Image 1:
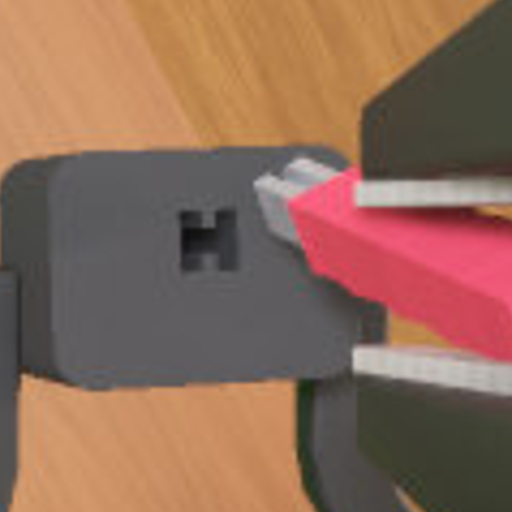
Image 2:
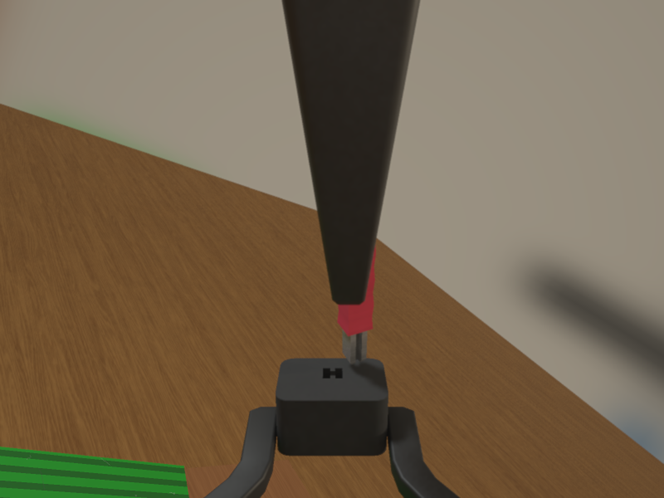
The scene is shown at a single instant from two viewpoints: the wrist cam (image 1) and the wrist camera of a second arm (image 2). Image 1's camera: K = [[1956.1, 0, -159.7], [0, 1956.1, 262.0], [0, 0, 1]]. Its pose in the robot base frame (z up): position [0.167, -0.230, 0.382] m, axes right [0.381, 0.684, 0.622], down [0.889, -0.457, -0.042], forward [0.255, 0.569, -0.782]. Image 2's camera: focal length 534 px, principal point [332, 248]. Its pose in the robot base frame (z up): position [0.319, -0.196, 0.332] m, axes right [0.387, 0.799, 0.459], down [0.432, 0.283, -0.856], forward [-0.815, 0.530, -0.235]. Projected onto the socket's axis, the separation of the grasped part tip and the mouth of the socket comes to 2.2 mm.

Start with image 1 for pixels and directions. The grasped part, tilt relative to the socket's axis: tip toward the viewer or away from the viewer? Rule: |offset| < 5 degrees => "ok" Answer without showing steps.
ok
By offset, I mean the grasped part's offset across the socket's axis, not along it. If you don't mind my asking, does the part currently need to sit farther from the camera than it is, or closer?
closer
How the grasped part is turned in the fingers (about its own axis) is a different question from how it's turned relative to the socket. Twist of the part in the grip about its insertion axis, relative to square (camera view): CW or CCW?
CCW
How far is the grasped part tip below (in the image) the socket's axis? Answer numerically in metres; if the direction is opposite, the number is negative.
-0.0040
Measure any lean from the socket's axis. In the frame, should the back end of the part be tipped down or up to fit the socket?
up
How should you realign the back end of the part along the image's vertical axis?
Tilt it up
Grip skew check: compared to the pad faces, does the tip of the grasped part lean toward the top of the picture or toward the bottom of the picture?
Up
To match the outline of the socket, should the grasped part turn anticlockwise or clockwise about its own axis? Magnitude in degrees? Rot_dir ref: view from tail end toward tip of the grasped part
Clockwise, 25 degrees
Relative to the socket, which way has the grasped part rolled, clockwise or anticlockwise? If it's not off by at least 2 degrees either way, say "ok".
Anticlockwise
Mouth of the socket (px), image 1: [209, 240]
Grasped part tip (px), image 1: [281, 192]
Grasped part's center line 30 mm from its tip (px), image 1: [456, 270]
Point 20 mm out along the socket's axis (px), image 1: [309, 242]
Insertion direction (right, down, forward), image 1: [-0.20, -0.02, 0.98]
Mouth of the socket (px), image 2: [332, 373]
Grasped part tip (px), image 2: [354, 358]
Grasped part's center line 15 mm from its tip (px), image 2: [355, 312]
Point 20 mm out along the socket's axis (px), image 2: [332, 303]
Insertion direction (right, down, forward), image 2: [0.00, 0.95, 0.31]
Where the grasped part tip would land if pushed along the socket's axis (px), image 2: [354, 365]
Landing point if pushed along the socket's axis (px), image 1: [271, 192]
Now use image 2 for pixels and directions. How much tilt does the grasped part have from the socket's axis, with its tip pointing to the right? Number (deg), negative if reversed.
0
